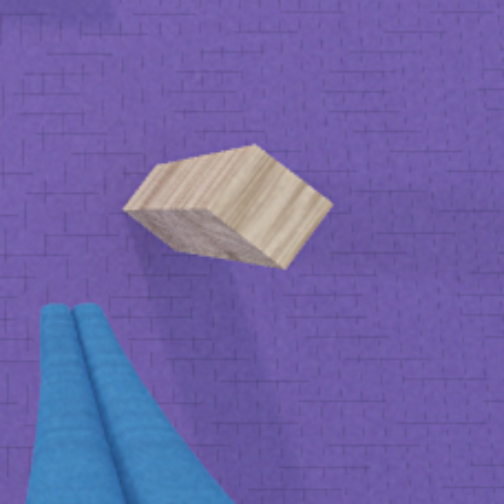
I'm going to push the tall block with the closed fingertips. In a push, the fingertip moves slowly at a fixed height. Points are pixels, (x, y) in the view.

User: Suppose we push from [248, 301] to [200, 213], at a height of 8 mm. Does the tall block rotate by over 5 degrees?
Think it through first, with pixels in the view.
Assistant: In the view, it goes mostly up.
The center of mass is at [208, 207]. Projected to the push's height, it's at [171, 207].
The push's line passes right of the center of mass.
Pushing up, right of the center of mass, turns it counterclockwise.
Answer: Yes
